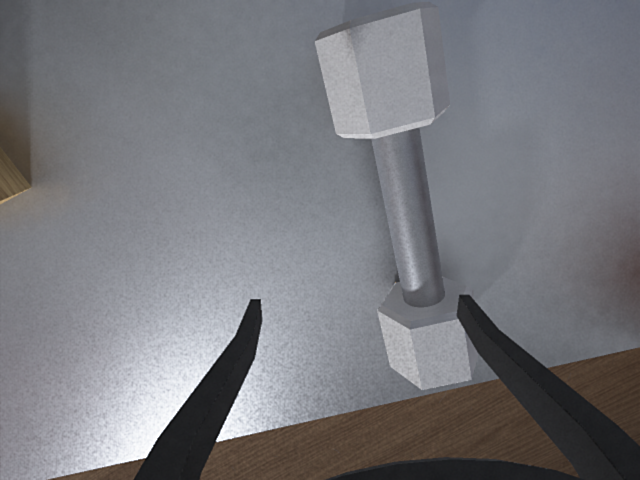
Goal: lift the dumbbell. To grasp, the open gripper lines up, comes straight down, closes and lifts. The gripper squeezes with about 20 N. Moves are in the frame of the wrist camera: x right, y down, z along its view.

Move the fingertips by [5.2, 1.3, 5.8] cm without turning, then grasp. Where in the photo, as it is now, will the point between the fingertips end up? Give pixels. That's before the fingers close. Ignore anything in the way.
[445, 313]

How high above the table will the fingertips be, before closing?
4.6 cm

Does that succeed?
No

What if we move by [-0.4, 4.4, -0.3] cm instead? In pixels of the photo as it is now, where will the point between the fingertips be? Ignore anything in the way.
[349, 420]

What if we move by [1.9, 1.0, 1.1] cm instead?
[401, 326]

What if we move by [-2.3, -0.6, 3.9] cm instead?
[304, 282]

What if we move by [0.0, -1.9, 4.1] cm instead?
[351, 256]
